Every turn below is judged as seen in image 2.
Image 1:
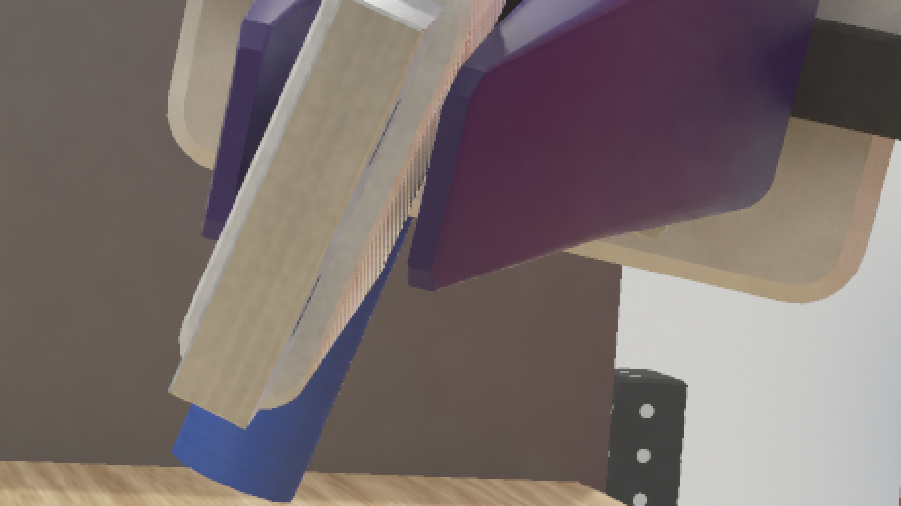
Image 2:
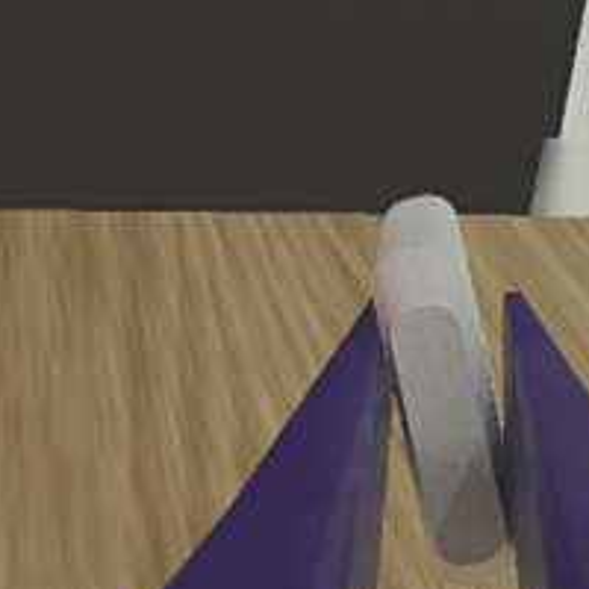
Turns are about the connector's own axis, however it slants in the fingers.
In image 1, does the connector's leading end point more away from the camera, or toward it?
Toward
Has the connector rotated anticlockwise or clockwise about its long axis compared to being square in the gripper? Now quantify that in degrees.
Anticlockwise, 12.9 degrees
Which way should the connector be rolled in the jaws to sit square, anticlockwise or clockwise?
Clockwise
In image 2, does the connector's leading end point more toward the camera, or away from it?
Away
